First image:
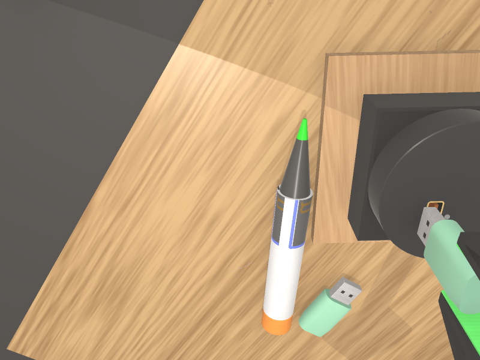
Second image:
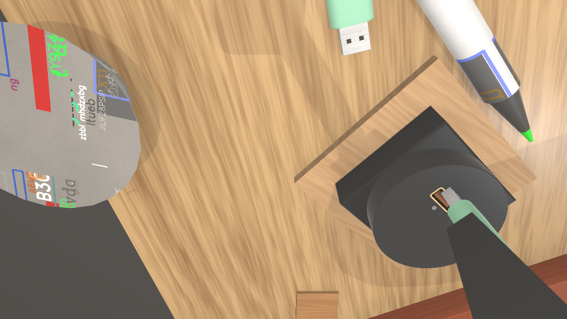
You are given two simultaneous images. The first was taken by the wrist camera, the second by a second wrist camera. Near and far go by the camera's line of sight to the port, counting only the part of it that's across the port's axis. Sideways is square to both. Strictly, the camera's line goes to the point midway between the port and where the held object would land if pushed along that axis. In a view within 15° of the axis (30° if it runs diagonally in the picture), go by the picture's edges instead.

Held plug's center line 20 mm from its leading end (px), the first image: (450, 255)
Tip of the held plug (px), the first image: (426, 220)
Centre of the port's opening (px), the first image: (432, 216)
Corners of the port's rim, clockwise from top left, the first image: (429, 202), (443, 202), (435, 230), (422, 230)
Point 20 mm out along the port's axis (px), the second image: (465, 231)
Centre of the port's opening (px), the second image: (444, 200)
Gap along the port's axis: 2.1 mm
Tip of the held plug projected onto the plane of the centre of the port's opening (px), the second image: (451, 195)
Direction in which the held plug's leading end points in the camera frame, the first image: [0.00, -0.48, 0.88]
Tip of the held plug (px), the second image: (453, 198)
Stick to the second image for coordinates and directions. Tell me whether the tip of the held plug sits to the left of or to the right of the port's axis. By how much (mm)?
3.2 mm right
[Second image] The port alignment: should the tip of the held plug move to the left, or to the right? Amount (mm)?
3.2 mm left
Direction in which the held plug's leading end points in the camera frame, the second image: [0.00, -0.48, 0.88]
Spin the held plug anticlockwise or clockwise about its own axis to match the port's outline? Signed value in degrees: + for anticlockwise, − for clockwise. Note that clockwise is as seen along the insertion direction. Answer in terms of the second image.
+1.0
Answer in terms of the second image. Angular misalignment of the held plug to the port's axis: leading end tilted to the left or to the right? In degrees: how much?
0.8° left
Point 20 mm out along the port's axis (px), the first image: (458, 250)
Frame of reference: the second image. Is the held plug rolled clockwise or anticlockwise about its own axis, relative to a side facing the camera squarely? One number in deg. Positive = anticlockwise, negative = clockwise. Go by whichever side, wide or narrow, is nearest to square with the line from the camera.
+5.2
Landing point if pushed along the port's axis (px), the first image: (423, 217)
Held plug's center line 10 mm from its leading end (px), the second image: (463, 212)
